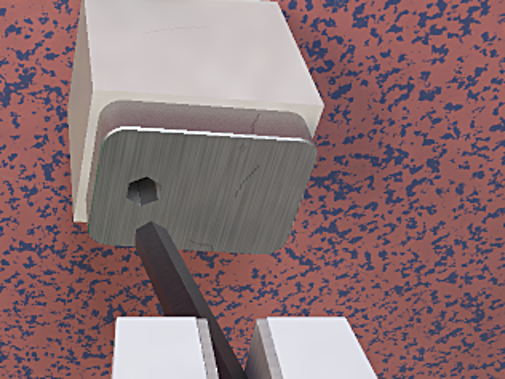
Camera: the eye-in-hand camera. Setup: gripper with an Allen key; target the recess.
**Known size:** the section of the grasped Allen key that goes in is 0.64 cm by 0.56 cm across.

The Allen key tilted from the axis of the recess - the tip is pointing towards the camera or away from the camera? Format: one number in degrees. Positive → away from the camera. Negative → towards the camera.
19

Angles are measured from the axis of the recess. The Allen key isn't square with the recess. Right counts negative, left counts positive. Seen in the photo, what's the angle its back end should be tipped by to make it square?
7°

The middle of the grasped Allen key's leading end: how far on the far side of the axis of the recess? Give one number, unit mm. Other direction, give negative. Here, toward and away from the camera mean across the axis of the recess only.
0.1

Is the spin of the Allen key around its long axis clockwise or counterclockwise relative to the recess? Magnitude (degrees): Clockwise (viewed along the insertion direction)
Counterclockwise, 5°

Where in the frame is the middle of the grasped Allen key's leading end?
(150, 236)

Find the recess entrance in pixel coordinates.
(143, 191)

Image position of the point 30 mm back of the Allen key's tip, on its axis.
(185, 308)

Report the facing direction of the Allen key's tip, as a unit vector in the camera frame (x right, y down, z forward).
[-0.05, -0.36, 0.93]

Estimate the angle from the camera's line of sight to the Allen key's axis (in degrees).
23°

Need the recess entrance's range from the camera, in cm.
17.3 cm

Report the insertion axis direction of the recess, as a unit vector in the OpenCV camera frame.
[0.00, -0.66, 0.75]

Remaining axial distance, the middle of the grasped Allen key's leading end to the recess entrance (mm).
13.2 mm

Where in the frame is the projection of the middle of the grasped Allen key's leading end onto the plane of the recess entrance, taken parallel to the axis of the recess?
(143, 192)

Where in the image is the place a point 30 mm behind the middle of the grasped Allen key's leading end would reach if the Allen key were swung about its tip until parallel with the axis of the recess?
(169, 362)
